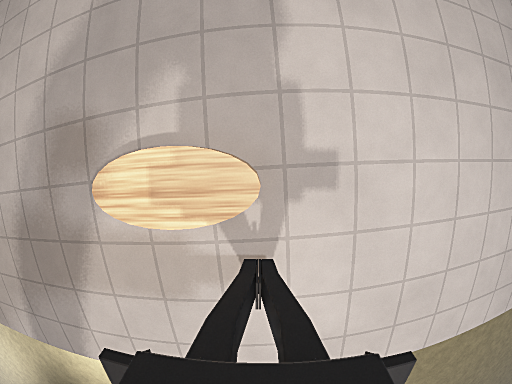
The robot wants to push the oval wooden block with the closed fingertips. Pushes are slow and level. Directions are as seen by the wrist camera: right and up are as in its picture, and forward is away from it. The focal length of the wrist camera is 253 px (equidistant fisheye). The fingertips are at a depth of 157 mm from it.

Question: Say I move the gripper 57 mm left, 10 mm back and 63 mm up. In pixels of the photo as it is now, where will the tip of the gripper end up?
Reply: (165, 172)

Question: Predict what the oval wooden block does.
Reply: It slides, and turns counterclockwise by about 10° (seen from above).

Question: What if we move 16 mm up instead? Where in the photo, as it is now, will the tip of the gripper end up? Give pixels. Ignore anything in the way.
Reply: (258, 247)

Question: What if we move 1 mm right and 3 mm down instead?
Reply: (260, 275)

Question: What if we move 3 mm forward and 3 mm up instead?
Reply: (258, 265)
